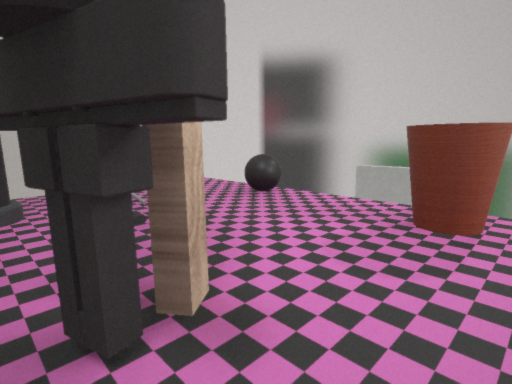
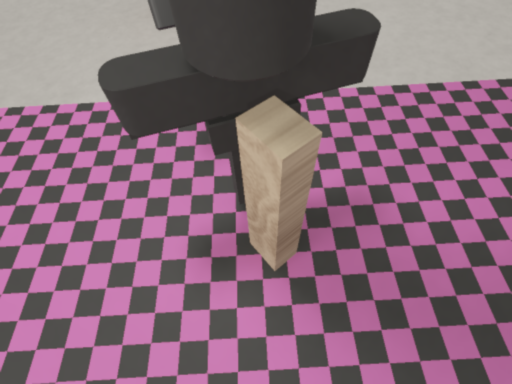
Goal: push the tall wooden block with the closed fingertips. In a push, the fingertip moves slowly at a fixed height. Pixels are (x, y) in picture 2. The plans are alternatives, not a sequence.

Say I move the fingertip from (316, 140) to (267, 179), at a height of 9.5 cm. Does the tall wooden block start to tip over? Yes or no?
Yes

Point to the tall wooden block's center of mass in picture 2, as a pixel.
(274, 205)

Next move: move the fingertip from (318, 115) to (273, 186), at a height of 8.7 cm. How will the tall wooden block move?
It starts to tip over.
